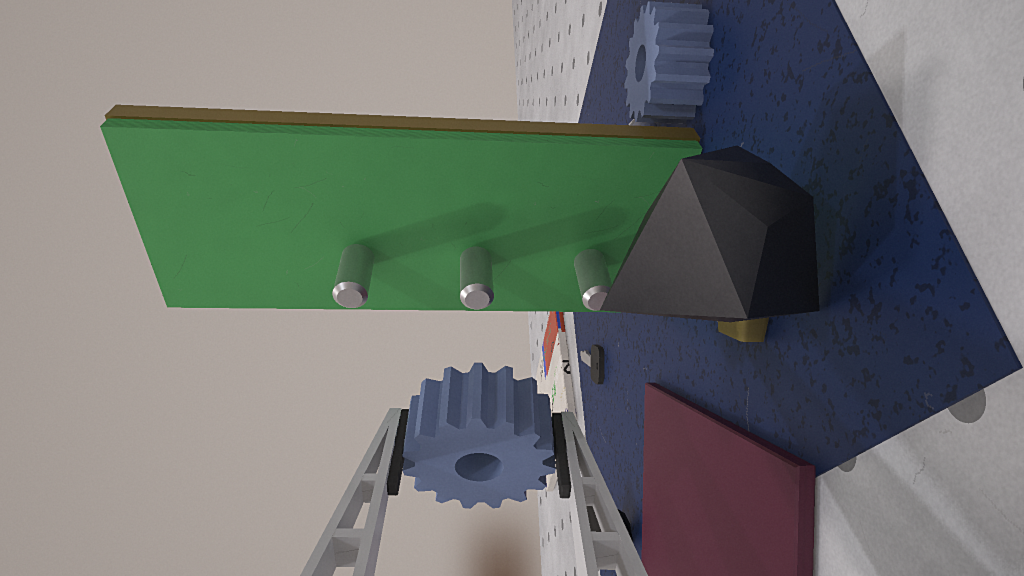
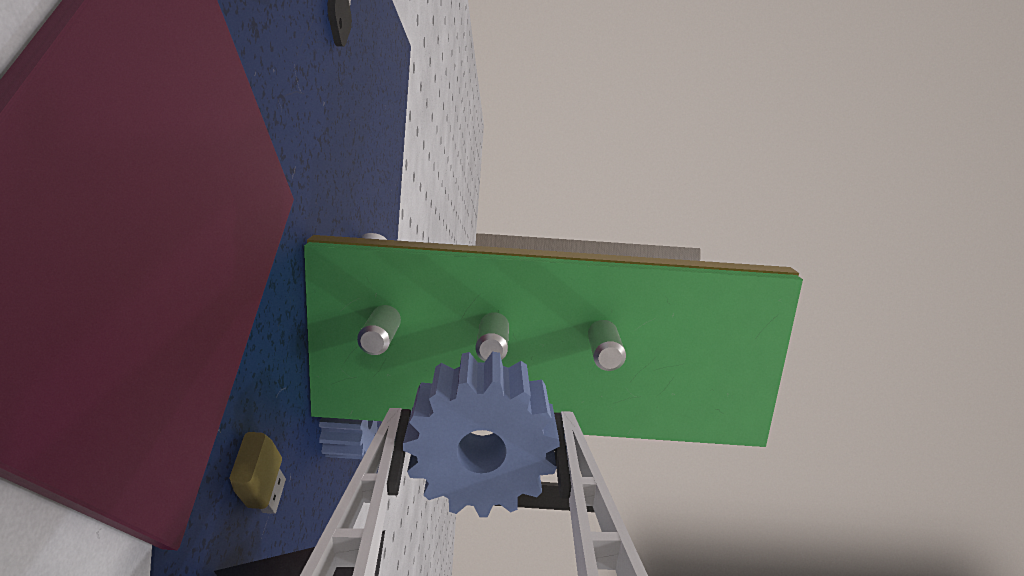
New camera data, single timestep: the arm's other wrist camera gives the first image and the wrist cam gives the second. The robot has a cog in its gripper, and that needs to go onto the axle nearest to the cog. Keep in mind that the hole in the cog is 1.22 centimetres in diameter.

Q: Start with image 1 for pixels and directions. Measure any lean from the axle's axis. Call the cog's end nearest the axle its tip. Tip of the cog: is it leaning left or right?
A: Right.
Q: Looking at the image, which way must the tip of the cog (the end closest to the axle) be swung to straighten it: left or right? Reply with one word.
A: left
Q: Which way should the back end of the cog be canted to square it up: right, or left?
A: It should be canted right.
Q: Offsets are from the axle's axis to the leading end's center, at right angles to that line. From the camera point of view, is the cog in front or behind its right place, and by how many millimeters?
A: Behind, 0.8 mm
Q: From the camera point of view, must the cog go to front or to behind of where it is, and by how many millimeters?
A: To front, 0.8 mm
